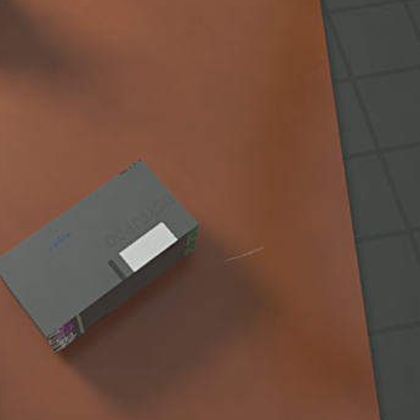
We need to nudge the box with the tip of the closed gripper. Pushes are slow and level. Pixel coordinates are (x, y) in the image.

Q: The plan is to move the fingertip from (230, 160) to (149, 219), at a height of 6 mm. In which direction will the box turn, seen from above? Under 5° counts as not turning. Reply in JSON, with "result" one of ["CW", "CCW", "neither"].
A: {"result": "neither"}
